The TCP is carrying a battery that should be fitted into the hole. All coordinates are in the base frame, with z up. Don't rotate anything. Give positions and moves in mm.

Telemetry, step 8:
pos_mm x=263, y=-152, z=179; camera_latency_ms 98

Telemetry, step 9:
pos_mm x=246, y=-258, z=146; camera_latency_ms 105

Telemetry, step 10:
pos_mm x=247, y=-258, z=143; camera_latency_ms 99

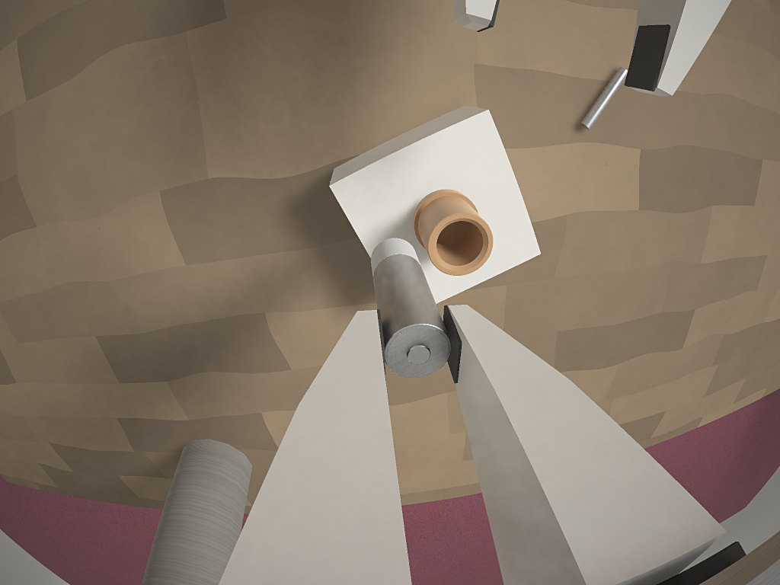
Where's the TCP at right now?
x=247, y=-258, z=143
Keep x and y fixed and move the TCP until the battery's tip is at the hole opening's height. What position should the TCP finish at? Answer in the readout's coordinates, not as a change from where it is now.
x=247, y=-258, z=143
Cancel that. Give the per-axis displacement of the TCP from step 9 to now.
x=1, y=0, z=-3
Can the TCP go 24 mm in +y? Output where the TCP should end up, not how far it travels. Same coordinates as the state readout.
x=247, y=-234, z=143
